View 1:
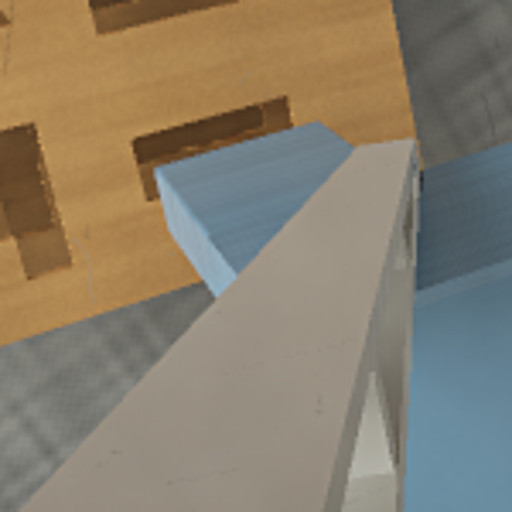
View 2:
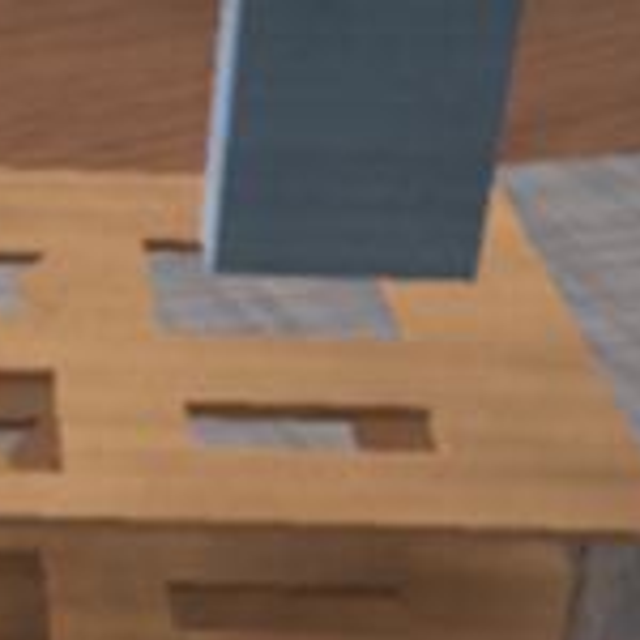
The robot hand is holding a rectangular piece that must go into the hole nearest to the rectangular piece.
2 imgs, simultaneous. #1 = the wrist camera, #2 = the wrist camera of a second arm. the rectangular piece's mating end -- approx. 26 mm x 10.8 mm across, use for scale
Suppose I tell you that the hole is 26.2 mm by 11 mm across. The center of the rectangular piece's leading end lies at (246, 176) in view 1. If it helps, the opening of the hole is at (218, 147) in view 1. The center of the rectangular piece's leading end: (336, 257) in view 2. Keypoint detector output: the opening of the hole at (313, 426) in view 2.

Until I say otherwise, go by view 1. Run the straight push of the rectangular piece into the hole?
Yes. It's lined up and straight, so slide it straight in.
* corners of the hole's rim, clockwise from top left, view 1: (130, 138), (288, 94), (302, 156), (146, 202)
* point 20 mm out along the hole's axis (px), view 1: (250, 180)
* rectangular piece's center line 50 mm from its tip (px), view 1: (354, 284)
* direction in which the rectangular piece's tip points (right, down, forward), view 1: [-0.45, -0.19, 0.87]
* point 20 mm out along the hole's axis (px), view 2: (339, 234)
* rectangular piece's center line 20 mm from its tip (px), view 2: (365, 45)
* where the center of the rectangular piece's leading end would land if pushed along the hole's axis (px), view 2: (313, 426)
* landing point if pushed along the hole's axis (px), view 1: (218, 148)
